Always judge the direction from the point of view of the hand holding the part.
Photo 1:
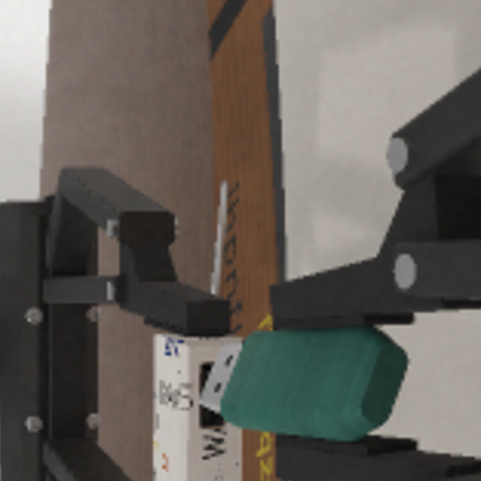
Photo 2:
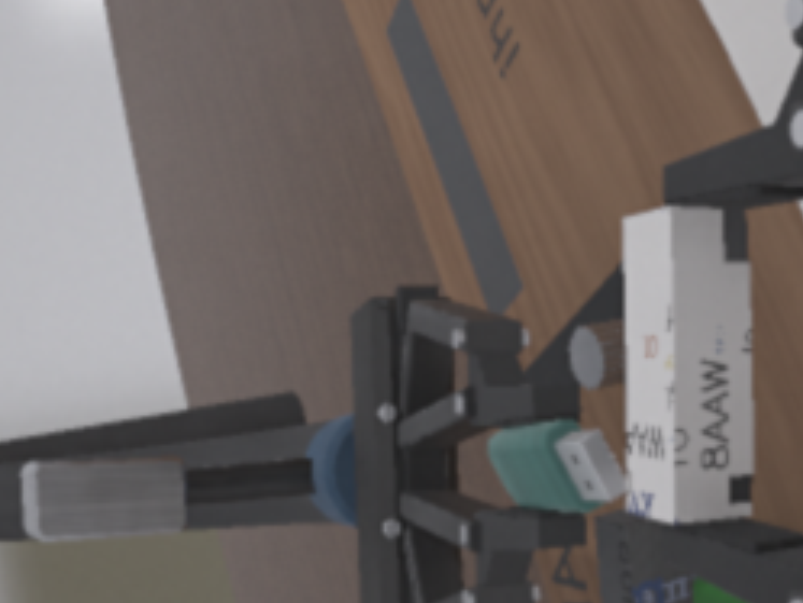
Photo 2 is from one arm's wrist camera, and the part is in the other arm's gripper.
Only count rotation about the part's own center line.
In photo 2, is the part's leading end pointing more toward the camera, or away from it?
toward

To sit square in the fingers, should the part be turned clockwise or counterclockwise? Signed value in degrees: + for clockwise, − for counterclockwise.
-27.1

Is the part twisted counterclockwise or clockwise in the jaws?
clockwise

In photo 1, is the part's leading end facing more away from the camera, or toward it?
away
